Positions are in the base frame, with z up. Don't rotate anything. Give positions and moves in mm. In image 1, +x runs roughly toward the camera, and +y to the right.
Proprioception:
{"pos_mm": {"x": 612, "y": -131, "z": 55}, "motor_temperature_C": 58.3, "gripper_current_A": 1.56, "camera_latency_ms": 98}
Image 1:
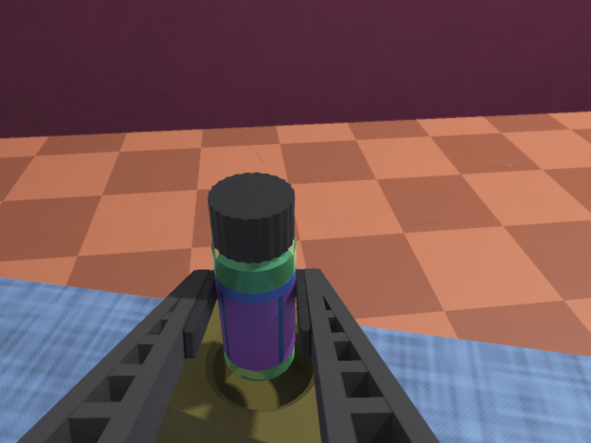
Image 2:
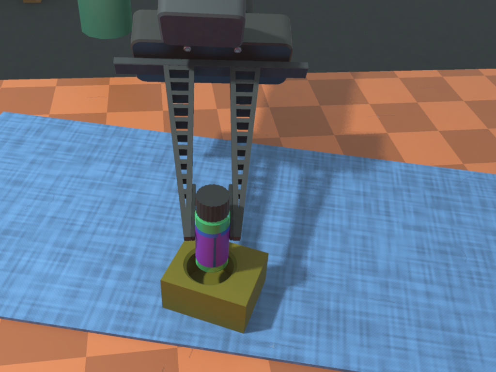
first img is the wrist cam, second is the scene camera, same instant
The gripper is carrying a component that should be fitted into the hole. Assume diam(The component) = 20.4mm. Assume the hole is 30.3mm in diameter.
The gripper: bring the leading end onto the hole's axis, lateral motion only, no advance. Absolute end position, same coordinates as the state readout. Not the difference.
{"x": 612, "y": -130, "z": 55}

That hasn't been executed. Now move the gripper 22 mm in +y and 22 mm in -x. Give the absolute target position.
{"x": 590, "y": -109, "z": 55}
